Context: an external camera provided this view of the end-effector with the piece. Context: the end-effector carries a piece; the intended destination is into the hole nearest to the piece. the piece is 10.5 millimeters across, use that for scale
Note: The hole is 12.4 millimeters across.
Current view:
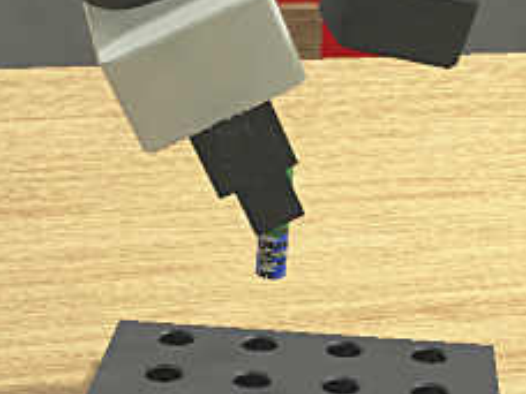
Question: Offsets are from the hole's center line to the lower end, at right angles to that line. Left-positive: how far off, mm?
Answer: -2.8 mm
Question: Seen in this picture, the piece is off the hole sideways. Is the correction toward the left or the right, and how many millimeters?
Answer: Toward the left, 2.8 mm
